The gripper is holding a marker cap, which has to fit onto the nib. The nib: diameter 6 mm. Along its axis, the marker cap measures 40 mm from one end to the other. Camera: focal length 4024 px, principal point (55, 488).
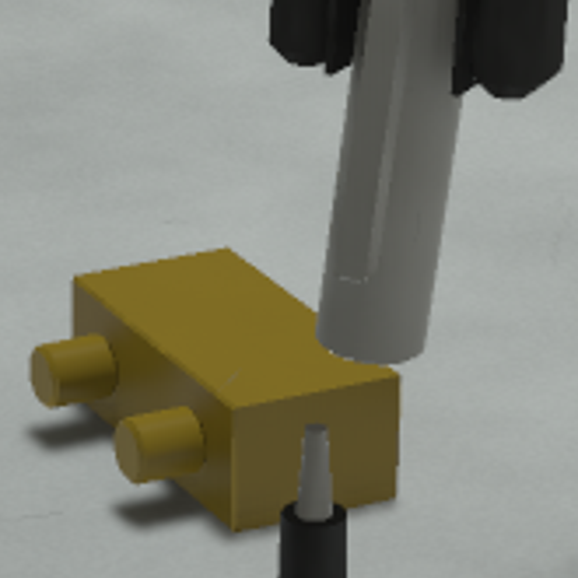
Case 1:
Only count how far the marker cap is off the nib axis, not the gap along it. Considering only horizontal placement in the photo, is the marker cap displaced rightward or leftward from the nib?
It's displaced rightward.

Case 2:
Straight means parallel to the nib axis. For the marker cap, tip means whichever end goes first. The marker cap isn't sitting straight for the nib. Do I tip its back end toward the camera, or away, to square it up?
Away

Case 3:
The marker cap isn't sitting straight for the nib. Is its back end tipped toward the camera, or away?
Toward

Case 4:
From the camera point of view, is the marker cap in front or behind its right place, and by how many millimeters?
Behind, 10.0 mm

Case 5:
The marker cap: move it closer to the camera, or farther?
Closer

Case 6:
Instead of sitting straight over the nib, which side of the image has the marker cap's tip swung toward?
Left

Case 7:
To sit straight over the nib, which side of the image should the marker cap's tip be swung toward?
Right

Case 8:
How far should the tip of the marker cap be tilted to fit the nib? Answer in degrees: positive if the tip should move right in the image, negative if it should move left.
+6°
